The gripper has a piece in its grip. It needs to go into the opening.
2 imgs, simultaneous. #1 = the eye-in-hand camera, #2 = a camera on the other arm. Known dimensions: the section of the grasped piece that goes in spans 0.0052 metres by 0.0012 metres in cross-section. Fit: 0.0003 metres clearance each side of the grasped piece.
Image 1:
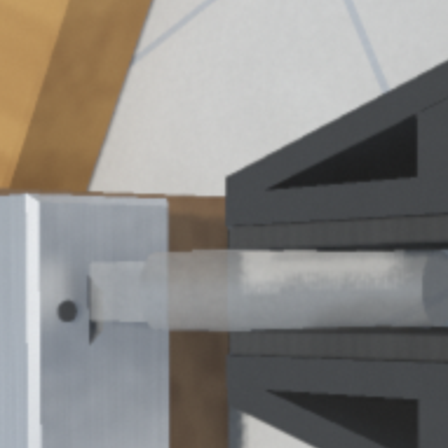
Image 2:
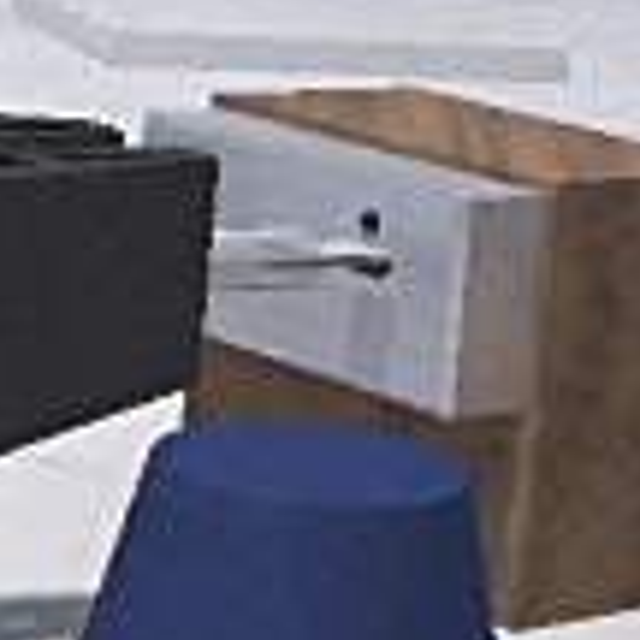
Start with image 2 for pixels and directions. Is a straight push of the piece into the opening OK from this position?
No. Shift the piece 0.001 m toward the bottom of the picture and 0.002 m to the far side. Then slide it straight in.
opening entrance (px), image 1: (95, 310)
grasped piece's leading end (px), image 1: (95, 291)
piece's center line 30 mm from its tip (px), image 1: (385, 288)
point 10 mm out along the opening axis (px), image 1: (179, 310)
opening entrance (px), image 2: (367, 267)
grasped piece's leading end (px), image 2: (369, 254)
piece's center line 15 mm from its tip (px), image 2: (227, 260)
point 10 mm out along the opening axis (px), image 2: (274, 274)
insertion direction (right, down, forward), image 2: [0.74, 0.05, 0.67]
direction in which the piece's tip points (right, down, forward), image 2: [0.74, 0.08, 0.67]
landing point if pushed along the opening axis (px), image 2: (383, 253)
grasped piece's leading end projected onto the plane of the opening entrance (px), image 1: (83, 292)
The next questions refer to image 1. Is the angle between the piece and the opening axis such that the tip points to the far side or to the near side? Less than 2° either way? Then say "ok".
ok
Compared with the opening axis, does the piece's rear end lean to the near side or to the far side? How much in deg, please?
near side, 1°
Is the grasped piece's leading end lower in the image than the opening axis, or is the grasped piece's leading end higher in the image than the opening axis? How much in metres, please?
higher, 0.002 m
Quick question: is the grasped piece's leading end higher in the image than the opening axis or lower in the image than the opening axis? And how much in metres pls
higher, 0.002 m
